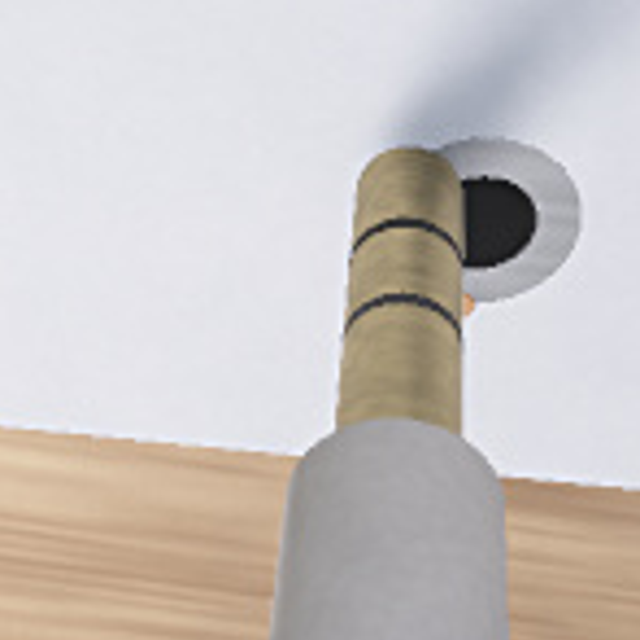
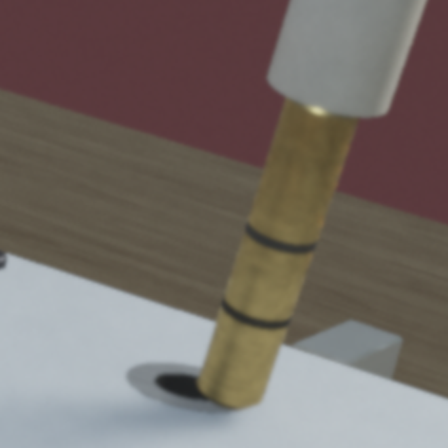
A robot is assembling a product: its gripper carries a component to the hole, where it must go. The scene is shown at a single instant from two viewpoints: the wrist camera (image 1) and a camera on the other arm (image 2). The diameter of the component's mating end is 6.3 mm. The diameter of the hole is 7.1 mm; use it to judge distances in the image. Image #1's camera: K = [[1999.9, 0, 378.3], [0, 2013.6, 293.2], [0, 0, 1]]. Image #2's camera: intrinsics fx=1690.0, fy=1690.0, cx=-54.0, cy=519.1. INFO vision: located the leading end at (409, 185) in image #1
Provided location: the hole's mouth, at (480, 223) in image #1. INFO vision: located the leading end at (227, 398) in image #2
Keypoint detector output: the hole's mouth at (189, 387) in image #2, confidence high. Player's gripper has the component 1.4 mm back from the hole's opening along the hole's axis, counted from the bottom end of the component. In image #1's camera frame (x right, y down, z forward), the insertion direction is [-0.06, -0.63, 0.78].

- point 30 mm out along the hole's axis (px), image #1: (538, 587)
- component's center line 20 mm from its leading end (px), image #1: (400, 382)
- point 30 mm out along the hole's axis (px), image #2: (259, 76)
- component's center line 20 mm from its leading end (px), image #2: (291, 201)
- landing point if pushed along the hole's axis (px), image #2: (224, 411)
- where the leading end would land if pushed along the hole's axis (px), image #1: (408, 172)

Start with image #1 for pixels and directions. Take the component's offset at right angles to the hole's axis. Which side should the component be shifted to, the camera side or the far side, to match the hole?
The far side, 4.6 mm.

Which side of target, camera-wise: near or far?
Near.

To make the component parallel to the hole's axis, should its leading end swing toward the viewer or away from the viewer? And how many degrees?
7° toward

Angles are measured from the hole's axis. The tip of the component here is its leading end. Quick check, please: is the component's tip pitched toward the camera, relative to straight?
No

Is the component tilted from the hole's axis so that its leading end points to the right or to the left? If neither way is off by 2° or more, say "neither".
right

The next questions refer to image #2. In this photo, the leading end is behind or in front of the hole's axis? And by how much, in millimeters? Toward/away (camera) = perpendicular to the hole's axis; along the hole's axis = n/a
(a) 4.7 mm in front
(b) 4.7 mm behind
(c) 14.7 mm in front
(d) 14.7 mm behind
a

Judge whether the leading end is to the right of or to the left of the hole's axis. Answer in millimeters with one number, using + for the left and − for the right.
-3.7

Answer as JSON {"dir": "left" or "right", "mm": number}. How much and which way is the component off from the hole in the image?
{"dir": "right", "mm": 3.7}
